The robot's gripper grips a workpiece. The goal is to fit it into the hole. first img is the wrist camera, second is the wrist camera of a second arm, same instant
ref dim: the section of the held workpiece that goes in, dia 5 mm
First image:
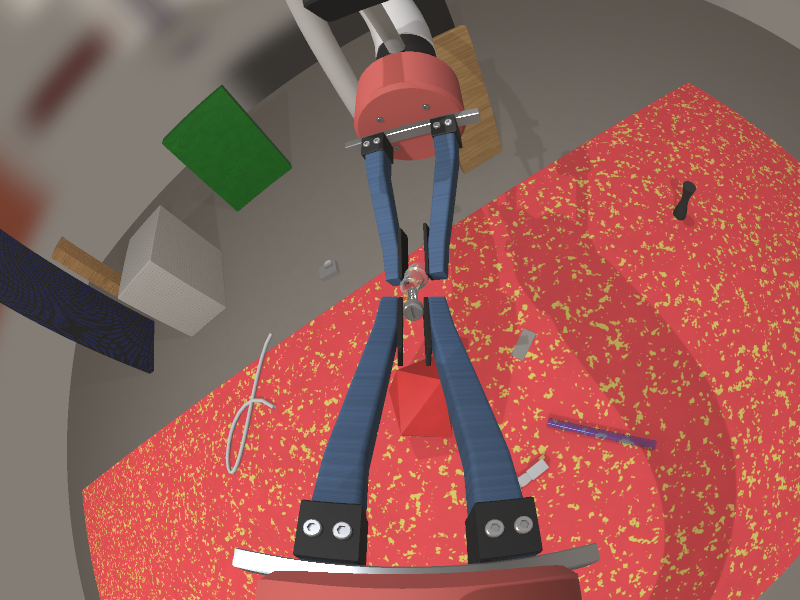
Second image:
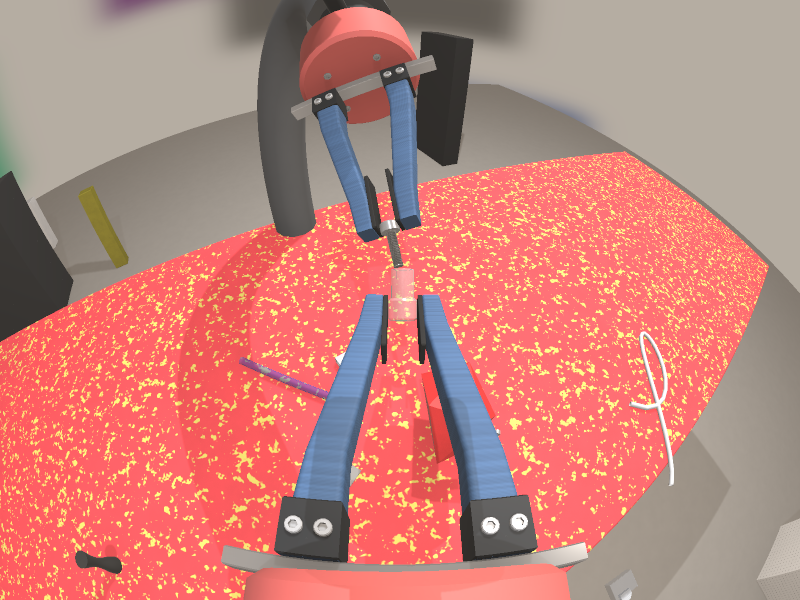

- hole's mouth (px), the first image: (409, 287)
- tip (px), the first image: (412, 290)
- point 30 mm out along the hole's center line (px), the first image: (392, 312)
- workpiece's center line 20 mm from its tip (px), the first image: (413, 310)
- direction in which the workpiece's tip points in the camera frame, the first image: [0.01, -0.48, 0.87]
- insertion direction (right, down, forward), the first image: [0.27, -0.39, 0.88]
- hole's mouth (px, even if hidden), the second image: (402, 269)
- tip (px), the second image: (398, 266)
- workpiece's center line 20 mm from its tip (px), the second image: (389, 227)
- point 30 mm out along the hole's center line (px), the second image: (402, 207)
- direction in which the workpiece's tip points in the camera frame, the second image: [0.22, 0.96, -0.15]
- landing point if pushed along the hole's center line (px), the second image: (398, 269)
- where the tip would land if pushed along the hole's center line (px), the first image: (413, 289)
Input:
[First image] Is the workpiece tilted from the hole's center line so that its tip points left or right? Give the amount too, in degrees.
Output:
left, 14.7°
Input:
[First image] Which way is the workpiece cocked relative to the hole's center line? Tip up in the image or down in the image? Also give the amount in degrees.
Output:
up, 4.9°
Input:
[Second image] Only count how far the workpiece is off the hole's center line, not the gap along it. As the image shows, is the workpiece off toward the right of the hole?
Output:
No
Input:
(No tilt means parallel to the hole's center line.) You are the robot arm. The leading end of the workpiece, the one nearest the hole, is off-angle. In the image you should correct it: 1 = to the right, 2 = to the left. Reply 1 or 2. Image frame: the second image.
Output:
2
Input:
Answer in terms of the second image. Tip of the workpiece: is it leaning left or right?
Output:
Right.
